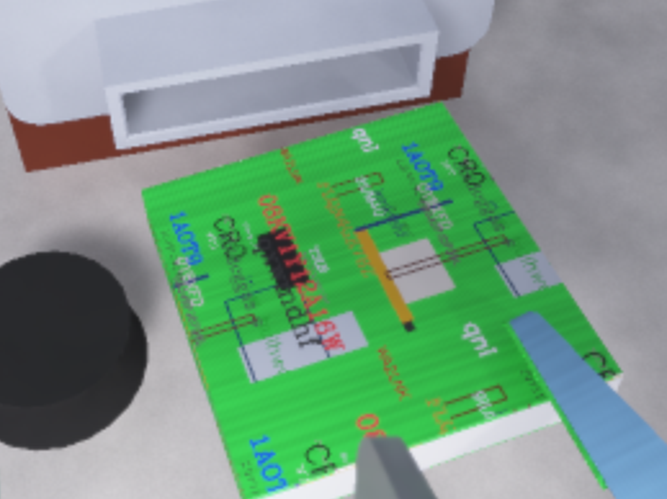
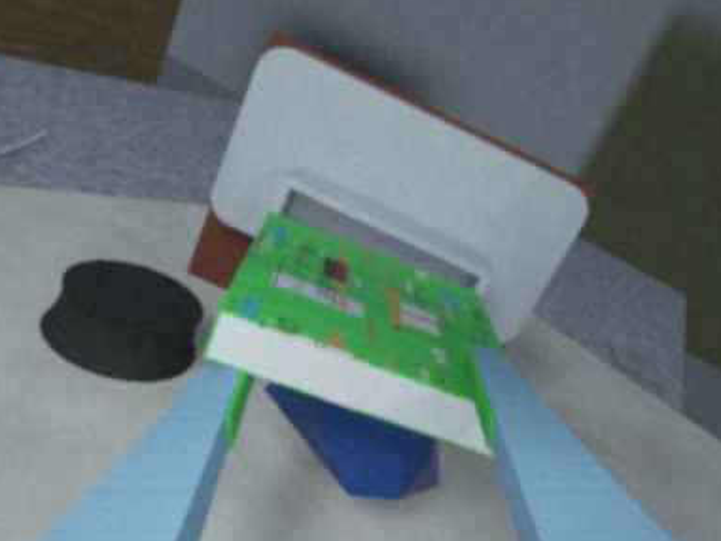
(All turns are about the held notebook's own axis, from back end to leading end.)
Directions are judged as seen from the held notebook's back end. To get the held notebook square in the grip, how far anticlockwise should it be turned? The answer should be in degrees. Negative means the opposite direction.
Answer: 22
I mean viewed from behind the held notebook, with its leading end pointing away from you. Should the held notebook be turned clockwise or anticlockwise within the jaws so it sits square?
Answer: Anticlockwise
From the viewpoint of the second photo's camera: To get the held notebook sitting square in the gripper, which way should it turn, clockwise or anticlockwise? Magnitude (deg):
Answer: 22° anticlockwise
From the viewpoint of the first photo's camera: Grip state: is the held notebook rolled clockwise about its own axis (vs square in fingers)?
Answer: Yes
